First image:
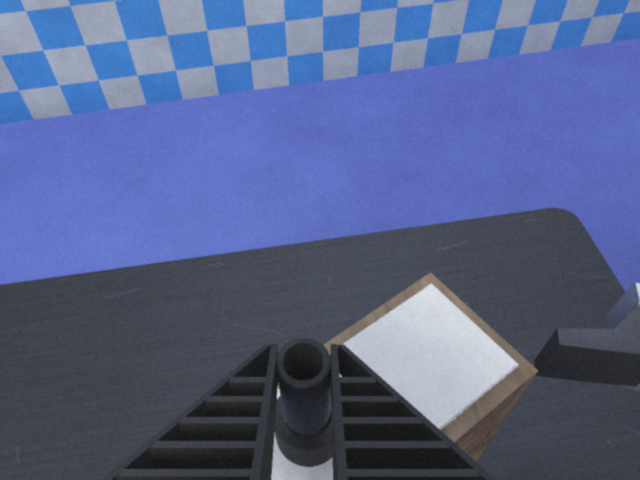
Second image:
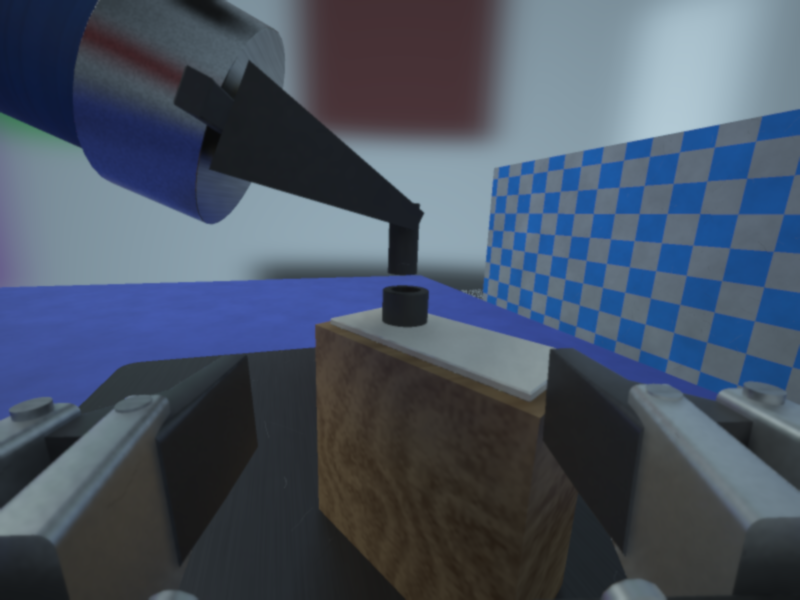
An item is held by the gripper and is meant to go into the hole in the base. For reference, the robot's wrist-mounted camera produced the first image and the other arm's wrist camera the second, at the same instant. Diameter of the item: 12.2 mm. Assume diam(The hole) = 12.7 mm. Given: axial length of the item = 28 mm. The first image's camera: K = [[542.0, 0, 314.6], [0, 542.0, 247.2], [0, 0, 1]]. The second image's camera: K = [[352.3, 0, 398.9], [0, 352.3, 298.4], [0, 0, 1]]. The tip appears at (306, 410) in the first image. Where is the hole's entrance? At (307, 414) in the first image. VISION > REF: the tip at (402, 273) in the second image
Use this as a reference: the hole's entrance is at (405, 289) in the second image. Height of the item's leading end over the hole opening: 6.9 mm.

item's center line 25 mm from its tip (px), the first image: (303, 367)
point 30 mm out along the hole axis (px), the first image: (304, 364)
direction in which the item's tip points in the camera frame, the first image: [0.02, 0.62, 0.78]
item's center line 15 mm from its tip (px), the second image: (403, 236)
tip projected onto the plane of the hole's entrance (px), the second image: (401, 289)
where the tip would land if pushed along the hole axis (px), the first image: (307, 420)
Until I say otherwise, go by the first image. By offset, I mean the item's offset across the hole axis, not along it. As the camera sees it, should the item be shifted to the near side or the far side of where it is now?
the far side
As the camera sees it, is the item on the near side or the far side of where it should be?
the near side
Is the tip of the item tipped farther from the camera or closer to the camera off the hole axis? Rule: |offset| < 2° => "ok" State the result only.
ok
